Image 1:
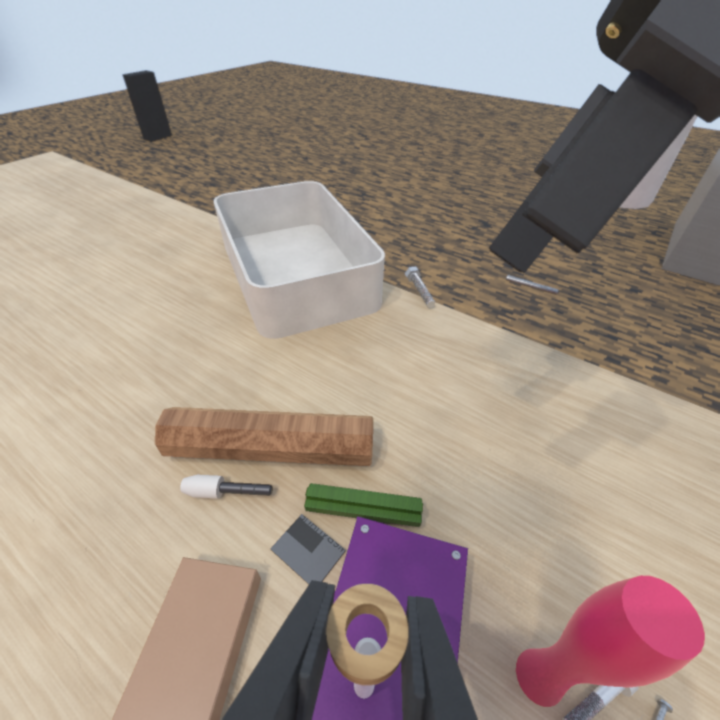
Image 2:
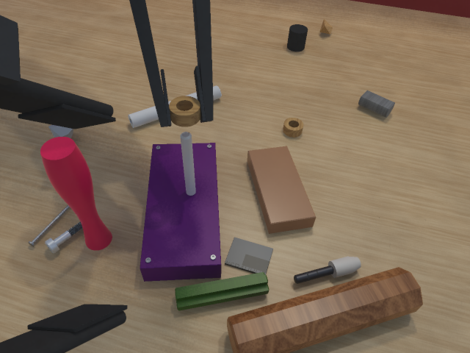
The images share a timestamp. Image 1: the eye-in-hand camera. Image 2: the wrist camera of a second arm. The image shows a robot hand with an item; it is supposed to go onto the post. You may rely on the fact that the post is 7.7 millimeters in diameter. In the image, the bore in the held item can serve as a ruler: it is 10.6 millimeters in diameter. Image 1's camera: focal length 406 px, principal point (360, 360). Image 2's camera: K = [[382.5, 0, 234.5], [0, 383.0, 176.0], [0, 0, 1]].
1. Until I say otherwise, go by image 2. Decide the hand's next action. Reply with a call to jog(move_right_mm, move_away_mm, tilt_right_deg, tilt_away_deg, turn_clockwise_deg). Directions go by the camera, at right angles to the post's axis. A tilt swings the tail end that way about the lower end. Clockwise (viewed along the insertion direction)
jog(-0.9, 0.5, 0, 0, 0)
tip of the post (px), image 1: (368, 652)
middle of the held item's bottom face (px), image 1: (366, 637)
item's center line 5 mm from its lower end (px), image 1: (366, 632)
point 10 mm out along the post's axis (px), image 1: (369, 645)
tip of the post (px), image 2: (185, 134)
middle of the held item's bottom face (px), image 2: (185, 117)
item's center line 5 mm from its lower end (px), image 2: (185, 111)
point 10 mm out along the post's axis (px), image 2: (184, 123)
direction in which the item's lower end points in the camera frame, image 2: [-0.04, 0.65, 0.76]
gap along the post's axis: 15.5 mm
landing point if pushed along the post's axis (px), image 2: (187, 134)
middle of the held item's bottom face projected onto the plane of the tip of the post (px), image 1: (365, 650)
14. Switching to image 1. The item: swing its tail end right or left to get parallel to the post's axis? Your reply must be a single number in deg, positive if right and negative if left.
0
